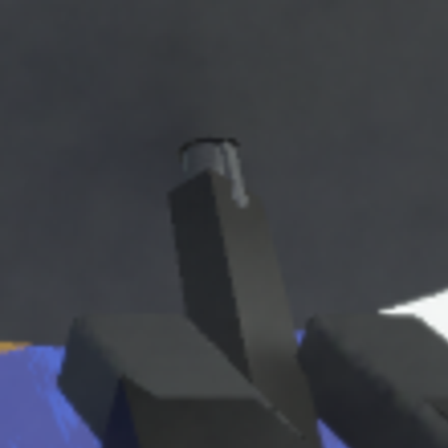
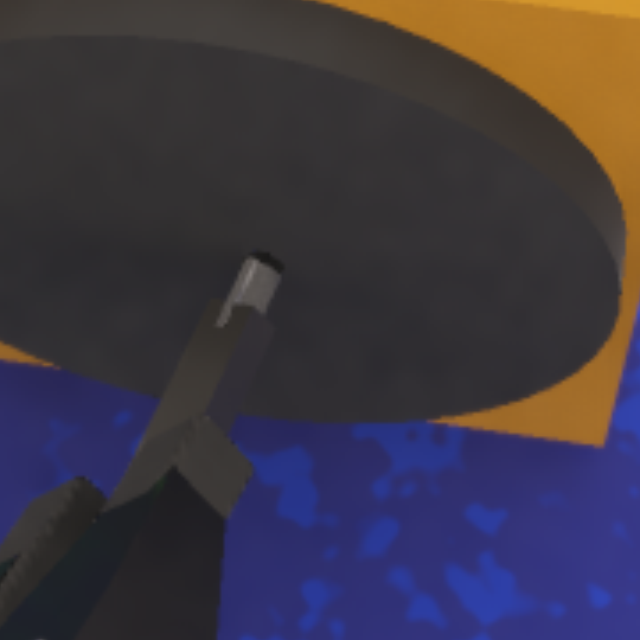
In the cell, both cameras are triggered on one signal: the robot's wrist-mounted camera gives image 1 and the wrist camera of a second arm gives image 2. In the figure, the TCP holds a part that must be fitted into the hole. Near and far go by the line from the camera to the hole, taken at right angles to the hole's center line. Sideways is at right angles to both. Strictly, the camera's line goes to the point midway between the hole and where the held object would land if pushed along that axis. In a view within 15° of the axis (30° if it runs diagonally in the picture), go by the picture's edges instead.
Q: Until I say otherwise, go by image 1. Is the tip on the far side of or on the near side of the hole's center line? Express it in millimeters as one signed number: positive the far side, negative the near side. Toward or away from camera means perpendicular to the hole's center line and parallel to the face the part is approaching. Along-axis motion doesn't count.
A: 0.2
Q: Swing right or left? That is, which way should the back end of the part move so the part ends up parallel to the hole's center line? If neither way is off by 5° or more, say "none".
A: Right
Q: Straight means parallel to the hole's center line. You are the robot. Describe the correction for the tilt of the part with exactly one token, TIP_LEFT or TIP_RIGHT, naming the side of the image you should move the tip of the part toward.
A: TIP_LEFT
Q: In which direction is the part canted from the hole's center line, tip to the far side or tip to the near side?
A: Far side
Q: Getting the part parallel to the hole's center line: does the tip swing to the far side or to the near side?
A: Near side
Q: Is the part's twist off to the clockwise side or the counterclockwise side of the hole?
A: counterclockwise
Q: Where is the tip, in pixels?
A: [206, 157]
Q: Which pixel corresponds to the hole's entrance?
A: [203, 151]
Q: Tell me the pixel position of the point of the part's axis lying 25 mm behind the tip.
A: [247, 362]
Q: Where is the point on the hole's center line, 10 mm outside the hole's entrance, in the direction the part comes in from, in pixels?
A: [238, 238]
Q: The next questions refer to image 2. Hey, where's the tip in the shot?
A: [263, 270]
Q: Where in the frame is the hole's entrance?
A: [263, 264]
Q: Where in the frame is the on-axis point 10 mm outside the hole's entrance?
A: [245, 350]
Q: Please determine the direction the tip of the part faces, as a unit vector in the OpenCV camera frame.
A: [0.37, -0.80, 0.48]
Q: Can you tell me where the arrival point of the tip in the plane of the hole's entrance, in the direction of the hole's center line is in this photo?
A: [264, 264]
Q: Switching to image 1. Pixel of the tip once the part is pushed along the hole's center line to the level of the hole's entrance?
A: [204, 152]
